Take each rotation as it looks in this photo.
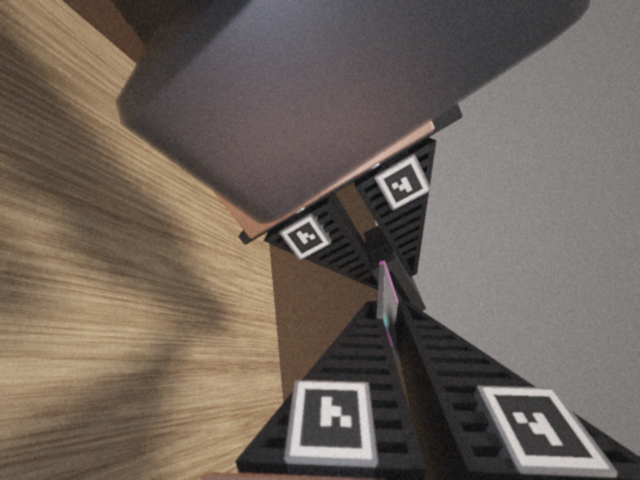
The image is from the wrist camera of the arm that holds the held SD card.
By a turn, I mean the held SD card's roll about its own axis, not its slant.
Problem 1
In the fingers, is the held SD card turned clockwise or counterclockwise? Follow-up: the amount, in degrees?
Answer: counterclockwise, 21 deg
